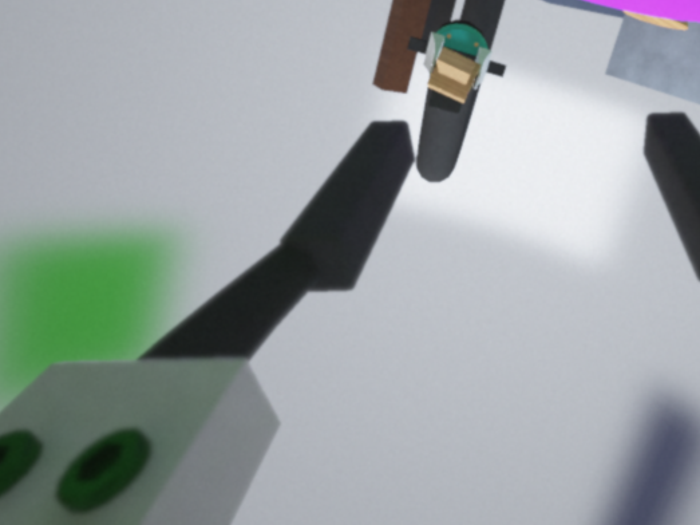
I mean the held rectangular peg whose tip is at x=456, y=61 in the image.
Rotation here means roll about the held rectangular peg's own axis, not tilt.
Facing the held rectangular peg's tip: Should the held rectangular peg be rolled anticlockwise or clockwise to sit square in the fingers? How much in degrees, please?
9.5 deg anticlockwise

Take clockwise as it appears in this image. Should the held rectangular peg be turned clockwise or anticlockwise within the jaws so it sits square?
anticlockwise
